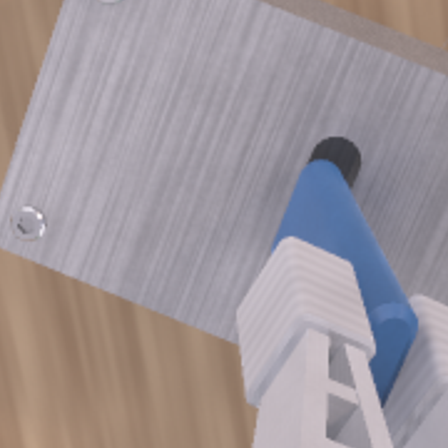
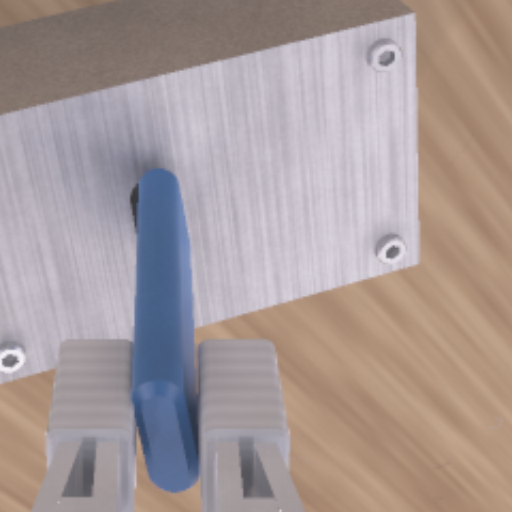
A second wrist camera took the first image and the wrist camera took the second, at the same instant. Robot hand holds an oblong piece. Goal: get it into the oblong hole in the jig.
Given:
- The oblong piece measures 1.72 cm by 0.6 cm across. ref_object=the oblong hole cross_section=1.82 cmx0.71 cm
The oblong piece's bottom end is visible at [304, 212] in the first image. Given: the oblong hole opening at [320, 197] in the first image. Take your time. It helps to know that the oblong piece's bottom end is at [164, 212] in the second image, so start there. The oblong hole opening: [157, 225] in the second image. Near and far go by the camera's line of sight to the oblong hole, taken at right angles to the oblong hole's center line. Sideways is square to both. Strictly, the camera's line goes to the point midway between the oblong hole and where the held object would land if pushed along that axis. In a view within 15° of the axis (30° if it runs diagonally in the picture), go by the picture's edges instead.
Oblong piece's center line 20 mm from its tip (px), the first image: [330, 274]
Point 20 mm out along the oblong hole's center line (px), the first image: [312, 237]
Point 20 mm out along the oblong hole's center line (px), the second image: [195, 309]
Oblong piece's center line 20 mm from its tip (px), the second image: [165, 298]
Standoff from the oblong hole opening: 0.9 mm
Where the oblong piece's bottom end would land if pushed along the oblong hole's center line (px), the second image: [163, 208]
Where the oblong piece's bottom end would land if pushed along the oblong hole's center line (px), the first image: [305, 210]
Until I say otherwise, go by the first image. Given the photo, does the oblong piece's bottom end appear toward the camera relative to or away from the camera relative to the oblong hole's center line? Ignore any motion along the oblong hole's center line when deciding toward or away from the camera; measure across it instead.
Away
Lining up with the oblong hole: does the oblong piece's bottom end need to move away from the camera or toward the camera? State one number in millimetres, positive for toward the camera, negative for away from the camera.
2.5
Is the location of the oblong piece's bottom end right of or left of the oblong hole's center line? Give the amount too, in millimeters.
1.7 mm left
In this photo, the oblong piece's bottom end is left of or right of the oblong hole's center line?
Left
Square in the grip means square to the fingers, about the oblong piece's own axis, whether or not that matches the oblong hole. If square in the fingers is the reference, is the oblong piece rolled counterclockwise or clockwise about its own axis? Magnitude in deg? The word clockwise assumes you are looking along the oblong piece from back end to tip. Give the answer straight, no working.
9 degrees counterclockwise
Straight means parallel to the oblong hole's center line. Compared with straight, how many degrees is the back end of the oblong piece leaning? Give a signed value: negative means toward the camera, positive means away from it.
+5°
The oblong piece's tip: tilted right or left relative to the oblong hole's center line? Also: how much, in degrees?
14 degrees left
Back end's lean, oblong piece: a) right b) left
a
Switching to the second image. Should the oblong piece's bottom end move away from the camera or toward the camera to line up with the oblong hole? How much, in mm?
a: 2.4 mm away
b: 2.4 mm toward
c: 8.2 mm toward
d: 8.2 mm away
a
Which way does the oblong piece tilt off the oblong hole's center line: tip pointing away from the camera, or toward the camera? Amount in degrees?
6 degrees away
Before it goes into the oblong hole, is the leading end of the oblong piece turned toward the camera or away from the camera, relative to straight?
away
